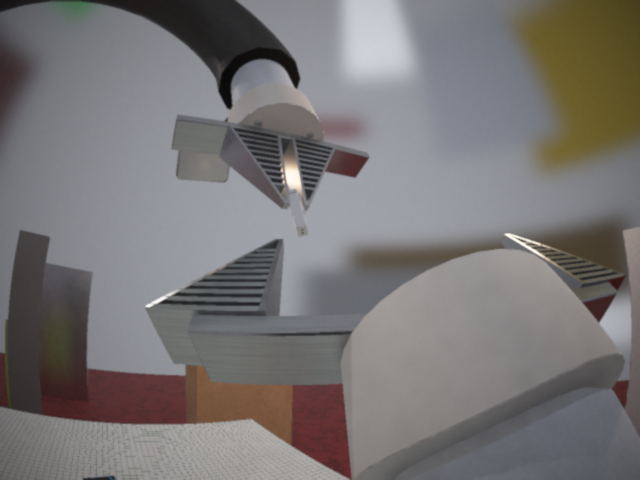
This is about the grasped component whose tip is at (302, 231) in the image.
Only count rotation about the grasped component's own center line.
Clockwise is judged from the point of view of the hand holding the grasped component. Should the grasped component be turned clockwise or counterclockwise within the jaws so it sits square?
Counterclockwise
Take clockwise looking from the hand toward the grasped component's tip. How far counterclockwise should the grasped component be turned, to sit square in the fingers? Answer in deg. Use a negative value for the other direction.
+29
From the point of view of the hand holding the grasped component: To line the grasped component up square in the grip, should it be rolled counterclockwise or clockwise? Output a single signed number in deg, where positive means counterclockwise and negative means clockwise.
+29
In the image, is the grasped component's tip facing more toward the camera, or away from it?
Toward
